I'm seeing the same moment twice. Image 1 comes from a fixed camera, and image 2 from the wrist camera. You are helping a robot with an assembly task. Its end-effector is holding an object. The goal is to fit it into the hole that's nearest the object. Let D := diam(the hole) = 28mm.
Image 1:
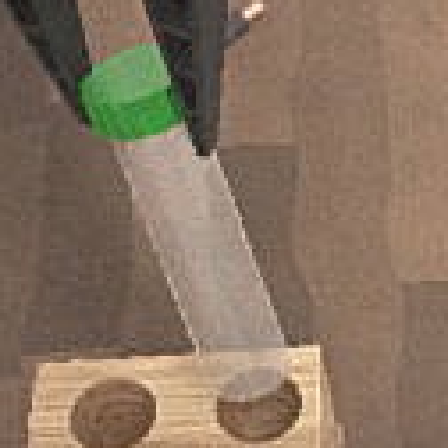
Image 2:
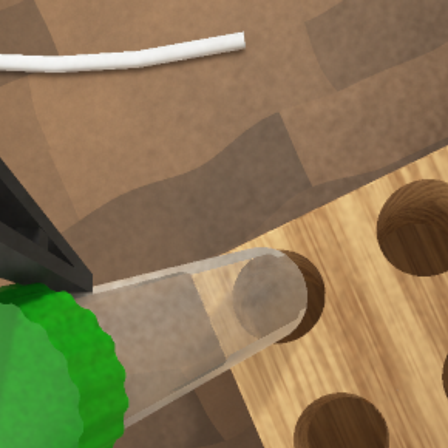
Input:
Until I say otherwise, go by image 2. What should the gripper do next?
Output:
Swing the object's rear end 13° right and 17° toward the top of the picture, pivoting on its leading end. Shift the object 2.6 mm right and 1.4 mm toward the top of the picture. Then push it straight in.
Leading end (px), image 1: x=252, y=376
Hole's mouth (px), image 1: x=258, y=405
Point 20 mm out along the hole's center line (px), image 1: x=249, y=371
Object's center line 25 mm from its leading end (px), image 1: x=228, y=314
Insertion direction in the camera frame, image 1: [0.03, 0.59, 0.81]
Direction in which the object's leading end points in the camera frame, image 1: [0.22, 0.80, 0.55]
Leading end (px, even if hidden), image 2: x=263, y=294
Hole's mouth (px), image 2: x=278, y=296
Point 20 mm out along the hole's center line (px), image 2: x=269, y=284
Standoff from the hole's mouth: 12.7 mm
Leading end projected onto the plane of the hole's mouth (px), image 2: x=269, y=301
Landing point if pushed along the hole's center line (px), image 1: x=258, y=398

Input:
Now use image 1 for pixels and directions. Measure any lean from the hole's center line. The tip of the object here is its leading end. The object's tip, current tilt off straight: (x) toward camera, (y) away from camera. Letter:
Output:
x

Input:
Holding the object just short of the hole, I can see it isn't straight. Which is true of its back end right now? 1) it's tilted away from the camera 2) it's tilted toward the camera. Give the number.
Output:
1
